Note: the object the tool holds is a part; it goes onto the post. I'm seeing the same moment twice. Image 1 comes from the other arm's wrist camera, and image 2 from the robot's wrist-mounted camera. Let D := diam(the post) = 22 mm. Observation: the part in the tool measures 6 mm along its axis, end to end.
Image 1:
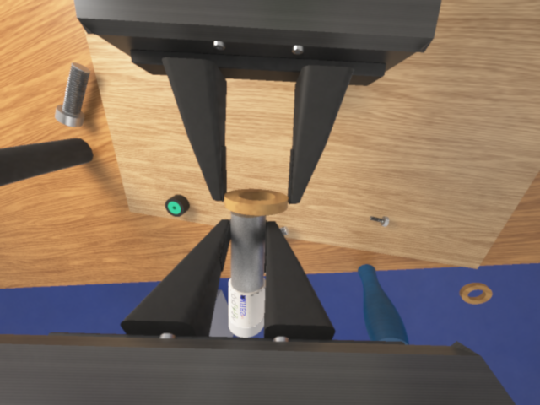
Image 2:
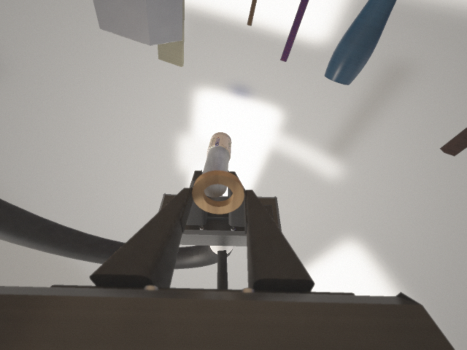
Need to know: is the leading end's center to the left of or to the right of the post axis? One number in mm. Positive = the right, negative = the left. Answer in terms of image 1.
4.7

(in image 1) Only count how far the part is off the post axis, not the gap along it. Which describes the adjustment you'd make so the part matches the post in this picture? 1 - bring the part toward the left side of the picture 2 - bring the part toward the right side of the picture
1

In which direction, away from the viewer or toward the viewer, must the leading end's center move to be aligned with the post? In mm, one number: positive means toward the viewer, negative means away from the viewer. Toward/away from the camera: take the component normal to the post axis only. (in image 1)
-0.4

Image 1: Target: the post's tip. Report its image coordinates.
(248, 211)

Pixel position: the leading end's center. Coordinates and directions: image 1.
(256, 205)

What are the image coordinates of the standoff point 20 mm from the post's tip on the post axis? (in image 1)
(249, 179)

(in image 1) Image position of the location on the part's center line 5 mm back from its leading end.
(256, 197)

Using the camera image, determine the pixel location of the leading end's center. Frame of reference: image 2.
(218, 190)

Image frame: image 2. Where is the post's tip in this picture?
(213, 186)

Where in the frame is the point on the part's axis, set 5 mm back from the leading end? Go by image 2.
(218, 195)

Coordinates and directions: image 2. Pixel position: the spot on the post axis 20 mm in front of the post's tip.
(209, 205)

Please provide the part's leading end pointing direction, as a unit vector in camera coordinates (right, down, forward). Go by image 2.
[0.00, -0.57, 0.82]

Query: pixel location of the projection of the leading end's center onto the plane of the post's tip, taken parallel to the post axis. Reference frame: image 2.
(219, 187)

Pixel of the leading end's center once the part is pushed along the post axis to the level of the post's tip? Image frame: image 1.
(256, 211)
